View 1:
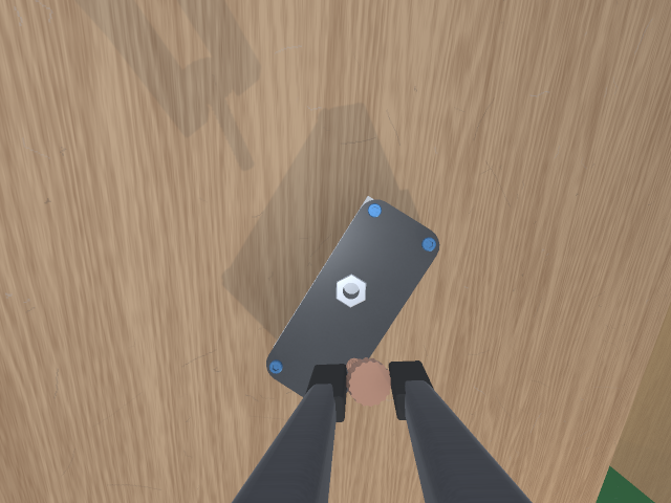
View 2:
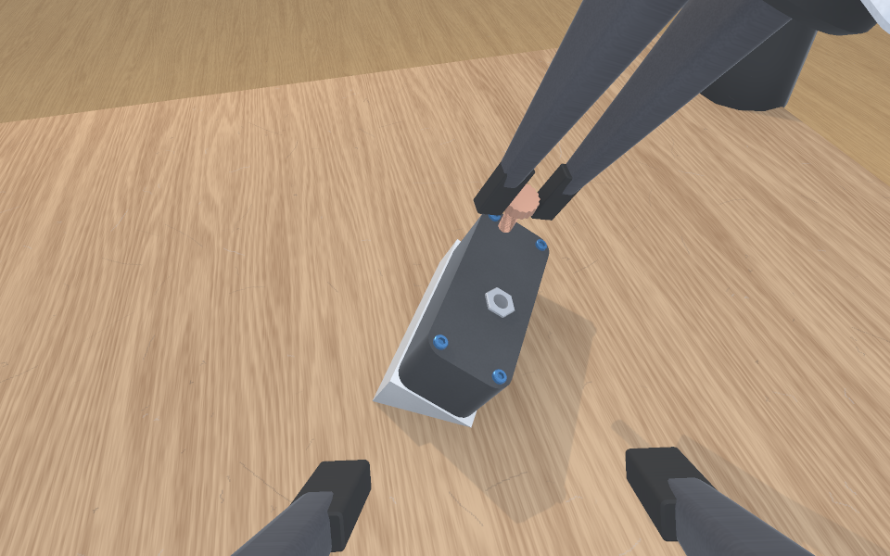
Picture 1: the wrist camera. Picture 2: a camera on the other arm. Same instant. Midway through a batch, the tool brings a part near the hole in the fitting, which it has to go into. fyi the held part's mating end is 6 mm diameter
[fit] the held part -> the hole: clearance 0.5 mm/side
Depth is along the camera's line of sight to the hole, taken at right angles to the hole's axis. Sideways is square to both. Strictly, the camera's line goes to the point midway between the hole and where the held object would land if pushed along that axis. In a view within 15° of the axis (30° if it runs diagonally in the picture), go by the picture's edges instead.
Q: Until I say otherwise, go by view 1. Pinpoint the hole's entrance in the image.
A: (351, 291)
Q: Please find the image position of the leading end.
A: (353, 365)
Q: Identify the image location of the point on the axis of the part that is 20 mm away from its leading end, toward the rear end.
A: (368, 381)
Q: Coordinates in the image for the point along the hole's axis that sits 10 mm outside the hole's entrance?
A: (350, 295)
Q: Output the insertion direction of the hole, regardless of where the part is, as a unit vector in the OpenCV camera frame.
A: [0.06, -0.06, 1.00]
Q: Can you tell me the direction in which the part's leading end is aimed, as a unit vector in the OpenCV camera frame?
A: [-0.19, 0.05, 0.98]
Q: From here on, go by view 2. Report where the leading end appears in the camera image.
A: (504, 227)
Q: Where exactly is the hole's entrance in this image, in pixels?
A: (500, 301)
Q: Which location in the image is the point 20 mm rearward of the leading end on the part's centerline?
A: (520, 200)
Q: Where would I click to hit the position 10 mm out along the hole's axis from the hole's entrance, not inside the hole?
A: (513, 288)
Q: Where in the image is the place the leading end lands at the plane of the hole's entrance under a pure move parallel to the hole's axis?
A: (484, 251)
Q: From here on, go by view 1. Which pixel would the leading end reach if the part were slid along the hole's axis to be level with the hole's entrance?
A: (354, 349)
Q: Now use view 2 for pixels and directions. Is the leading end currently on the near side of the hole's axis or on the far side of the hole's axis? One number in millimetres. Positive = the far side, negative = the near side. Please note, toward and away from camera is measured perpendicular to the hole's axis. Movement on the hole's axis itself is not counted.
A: +16.2
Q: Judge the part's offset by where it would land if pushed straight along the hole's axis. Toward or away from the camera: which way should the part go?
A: Toward the camera
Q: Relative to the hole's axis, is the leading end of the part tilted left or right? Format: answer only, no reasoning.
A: right
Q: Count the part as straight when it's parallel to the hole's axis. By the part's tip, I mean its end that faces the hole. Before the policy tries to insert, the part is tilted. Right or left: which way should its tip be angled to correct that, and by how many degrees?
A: Left, 5 degrees
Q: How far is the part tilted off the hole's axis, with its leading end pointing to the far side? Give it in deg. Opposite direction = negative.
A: +15
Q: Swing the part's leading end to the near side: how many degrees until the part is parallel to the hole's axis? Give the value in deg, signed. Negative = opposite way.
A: +15
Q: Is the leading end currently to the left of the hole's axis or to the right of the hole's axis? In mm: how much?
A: left, 19.6 mm
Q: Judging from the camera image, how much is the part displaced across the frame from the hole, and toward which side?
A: 19.6 mm toward the left
